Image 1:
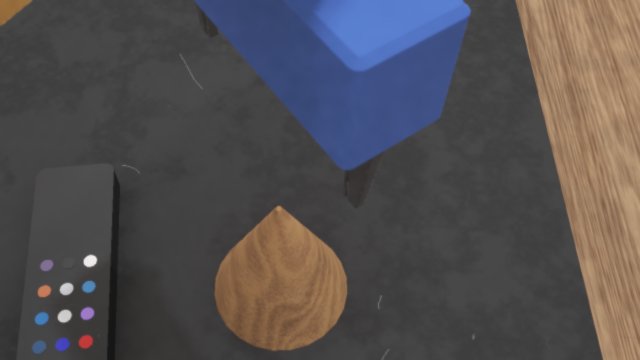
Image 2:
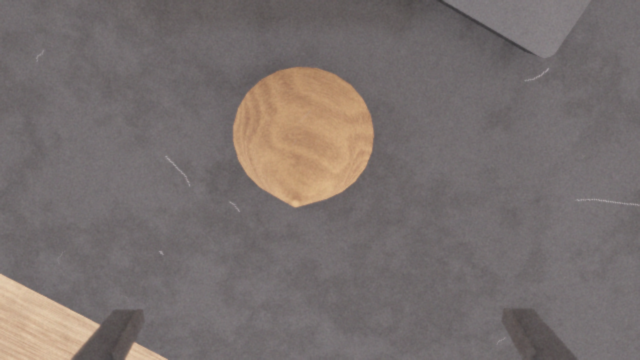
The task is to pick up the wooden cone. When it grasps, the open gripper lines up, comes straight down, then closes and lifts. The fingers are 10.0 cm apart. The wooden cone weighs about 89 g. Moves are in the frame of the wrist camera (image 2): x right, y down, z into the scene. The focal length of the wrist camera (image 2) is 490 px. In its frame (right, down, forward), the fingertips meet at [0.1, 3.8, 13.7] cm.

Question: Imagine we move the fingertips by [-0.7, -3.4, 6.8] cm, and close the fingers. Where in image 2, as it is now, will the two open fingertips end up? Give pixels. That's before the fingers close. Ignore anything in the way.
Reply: [186, 190] and [425, 189]

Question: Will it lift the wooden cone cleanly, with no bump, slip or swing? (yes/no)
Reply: yes

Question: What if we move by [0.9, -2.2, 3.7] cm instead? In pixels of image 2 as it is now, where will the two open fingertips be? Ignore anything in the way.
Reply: [207, 223] and [489, 222]

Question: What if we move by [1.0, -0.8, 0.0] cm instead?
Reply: [181, 287] and [539, 286]

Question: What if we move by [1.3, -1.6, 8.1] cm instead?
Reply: [239, 228] and [463, 227]

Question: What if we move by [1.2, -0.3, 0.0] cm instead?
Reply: [188, 304] and [546, 303]
